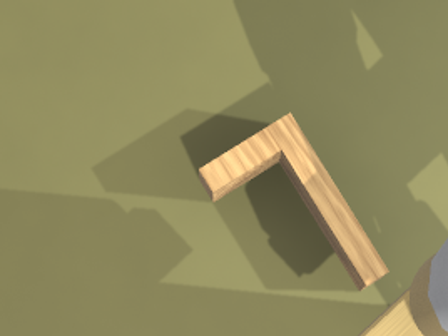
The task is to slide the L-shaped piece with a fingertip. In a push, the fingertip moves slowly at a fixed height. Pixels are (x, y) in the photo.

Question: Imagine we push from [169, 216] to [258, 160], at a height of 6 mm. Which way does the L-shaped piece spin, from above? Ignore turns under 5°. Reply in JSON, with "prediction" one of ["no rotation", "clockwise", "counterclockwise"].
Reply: {"prediction": "clockwise"}
